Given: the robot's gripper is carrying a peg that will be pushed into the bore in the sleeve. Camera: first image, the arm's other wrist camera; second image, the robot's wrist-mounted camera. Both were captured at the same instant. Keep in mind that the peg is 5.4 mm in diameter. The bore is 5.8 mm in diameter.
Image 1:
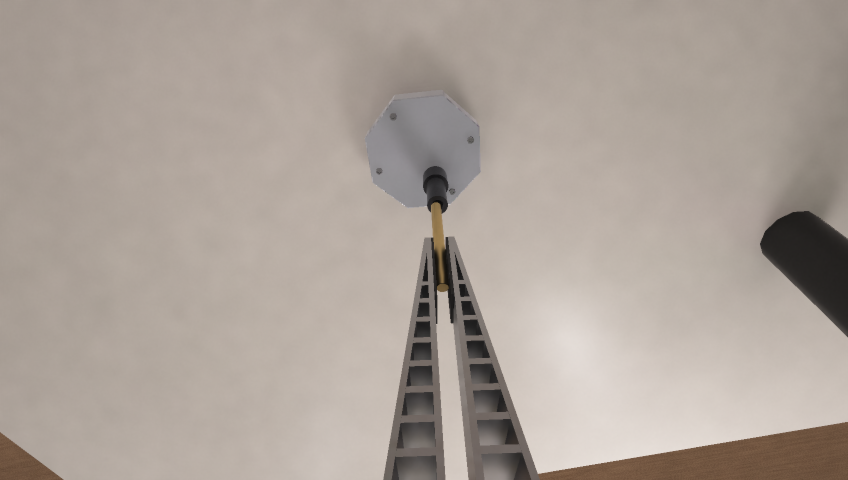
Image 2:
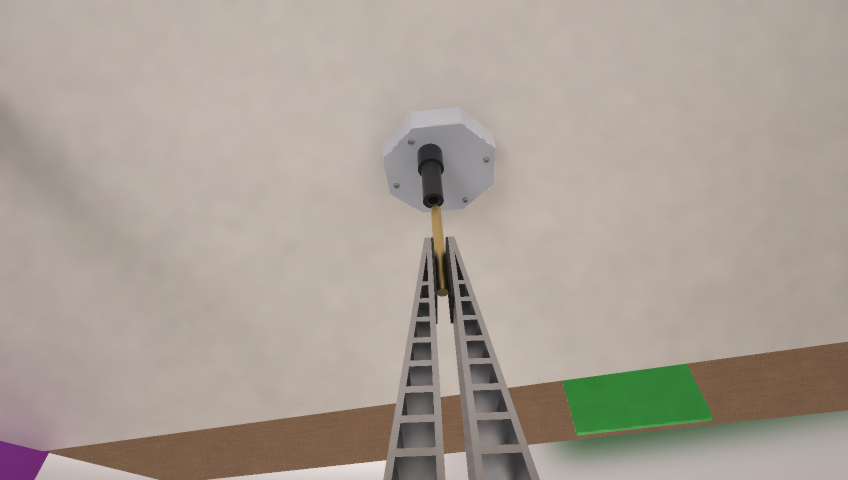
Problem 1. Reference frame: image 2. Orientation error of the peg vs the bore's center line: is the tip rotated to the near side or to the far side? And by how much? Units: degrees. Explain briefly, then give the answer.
If it were straight, the peg would be seen about 44° from end-on
It's seen about 35° from end-on
Its tail end leans 44 - 35 = 9° to the near side, so its tip points to the far side
Answer: 9° to the far side
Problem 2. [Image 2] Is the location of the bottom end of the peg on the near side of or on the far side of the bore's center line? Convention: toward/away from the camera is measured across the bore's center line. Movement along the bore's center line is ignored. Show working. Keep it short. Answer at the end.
Image 2: tip at (435, 209), bore at (433, 201)
Image 1: tip at (435, 206), bore at (437, 205)
Let g be the gap along the axis, d the offset away from image 2's camera, and s the offset to the right in image 2
s ≈ 1.0 mm
In image 2 it looks 4.5 mm out along the axis: 0.68 g + 0.73 d = 4.5
In image 1 it looks 0.4 mm out along the axis: 0.42 g - 0.91 d - 0.02 s = 0.4
Solving: g = 4.8 mm, d = 1.7 mm
Answer: far side
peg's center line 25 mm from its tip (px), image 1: (438, 235)
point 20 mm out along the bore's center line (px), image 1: (439, 222)
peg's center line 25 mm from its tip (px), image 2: (438, 239)
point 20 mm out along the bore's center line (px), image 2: (435, 228)
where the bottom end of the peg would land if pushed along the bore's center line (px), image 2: (435, 203)
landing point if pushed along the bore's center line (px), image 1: (435, 202)
